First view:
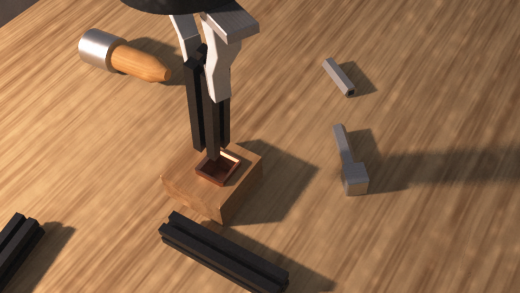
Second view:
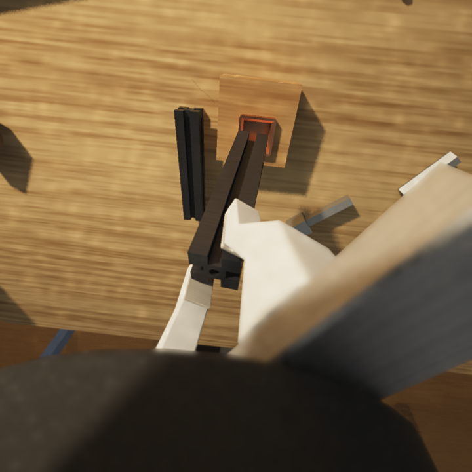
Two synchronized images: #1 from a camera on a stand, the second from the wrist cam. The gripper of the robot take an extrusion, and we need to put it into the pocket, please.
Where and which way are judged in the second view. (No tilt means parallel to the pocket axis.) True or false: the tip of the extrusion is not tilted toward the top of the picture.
False
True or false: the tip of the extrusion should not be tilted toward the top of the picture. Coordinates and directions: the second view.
True
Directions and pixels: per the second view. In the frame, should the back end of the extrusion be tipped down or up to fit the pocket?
up
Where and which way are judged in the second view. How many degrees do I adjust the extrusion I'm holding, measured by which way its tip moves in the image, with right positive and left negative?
-7°
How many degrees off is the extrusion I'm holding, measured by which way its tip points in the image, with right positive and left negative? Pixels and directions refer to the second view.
7°
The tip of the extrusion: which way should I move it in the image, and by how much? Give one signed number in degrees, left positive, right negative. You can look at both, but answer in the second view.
7°
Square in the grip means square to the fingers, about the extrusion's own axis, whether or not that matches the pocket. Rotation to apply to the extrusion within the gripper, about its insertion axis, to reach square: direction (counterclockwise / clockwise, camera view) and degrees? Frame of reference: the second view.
clockwise, 26°
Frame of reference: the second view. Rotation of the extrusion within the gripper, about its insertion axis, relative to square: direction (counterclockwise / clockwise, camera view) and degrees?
counterclockwise, 26°
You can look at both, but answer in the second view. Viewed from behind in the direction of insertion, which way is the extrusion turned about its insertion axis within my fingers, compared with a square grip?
Anticlockwise
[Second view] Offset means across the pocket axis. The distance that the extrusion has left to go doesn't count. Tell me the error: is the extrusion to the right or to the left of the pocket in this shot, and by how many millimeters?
To the left, 3 millimeters
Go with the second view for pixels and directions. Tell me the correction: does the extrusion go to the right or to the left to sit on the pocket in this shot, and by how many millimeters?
To the right, 3 millimeters
